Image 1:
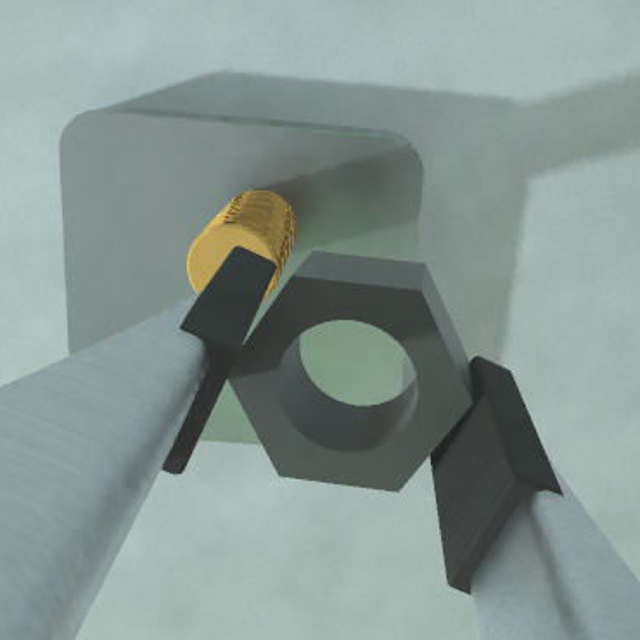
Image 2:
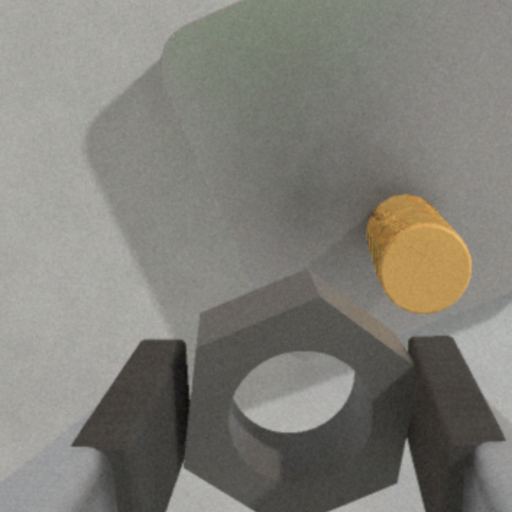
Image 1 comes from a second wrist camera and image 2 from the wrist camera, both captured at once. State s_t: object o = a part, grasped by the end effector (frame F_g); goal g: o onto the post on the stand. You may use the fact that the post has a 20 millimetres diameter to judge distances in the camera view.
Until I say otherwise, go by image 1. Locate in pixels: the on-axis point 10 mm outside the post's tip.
[222, 283]

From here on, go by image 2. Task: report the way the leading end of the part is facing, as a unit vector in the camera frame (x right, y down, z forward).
[-0.12, -0.31, 0.94]

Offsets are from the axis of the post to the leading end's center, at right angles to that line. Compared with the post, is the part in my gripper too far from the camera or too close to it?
It's too far from the camera.

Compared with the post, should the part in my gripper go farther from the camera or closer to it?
It should go closer to the camera.

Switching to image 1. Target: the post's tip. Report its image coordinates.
[231, 269]

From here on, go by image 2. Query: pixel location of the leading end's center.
[292, 375]

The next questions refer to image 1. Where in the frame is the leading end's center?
[360, 348]

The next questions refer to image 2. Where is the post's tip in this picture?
[425, 270]

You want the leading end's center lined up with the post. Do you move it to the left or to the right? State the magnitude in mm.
Right, 27.9 mm

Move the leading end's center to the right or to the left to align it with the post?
Right

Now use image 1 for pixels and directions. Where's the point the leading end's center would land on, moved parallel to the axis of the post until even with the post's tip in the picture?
[363, 286]

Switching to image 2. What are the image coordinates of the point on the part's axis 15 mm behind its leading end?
[300, 413]

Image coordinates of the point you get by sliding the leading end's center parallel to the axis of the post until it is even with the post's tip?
[297, 313]

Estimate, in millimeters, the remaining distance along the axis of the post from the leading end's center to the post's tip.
34.6 mm

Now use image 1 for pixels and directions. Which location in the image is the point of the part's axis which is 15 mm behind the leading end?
[348, 382]

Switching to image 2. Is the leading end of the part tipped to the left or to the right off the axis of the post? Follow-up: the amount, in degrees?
Left, 6°

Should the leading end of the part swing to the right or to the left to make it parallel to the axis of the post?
Right
